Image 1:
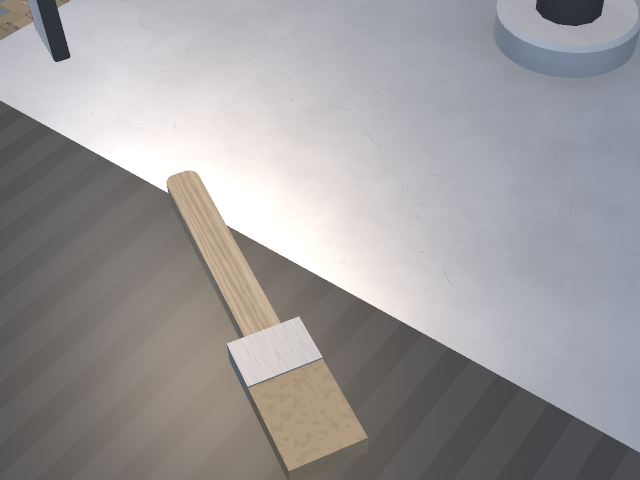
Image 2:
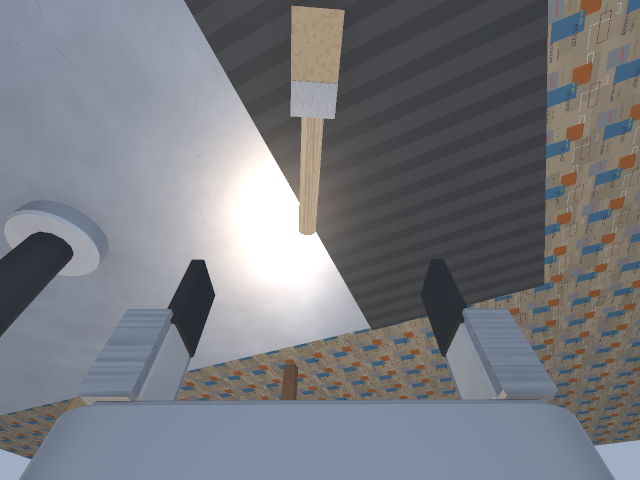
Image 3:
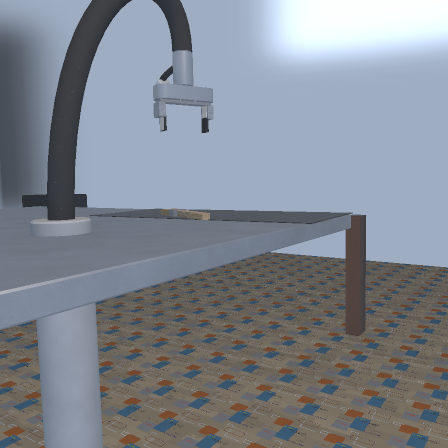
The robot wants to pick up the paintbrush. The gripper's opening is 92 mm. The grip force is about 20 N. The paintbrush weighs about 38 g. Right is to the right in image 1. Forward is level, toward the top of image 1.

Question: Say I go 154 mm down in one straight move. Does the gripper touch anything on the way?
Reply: No
